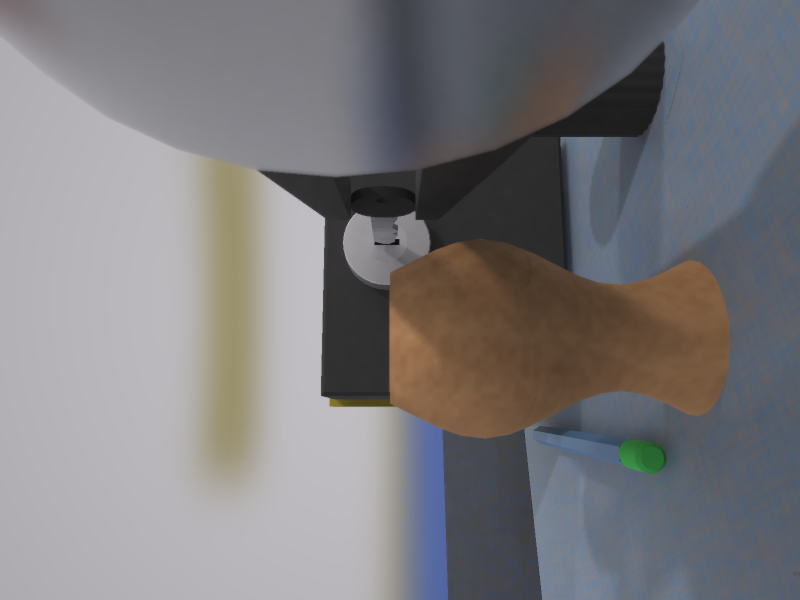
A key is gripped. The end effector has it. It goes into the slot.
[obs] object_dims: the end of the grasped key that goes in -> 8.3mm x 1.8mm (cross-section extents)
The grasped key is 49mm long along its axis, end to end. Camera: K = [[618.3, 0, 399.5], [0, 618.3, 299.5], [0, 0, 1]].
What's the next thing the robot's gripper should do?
It's lined up and straight, so push it straight in.
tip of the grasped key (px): (386, 241)
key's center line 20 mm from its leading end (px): (385, 223)
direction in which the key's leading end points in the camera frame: [0.00, 0.18, 0.98]
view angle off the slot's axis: 16 degrees
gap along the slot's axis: 1 mm
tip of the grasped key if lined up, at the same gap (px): (386, 240)
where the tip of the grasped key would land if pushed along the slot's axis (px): (386, 242)
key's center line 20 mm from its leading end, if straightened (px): (385, 223)
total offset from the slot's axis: 0 mm
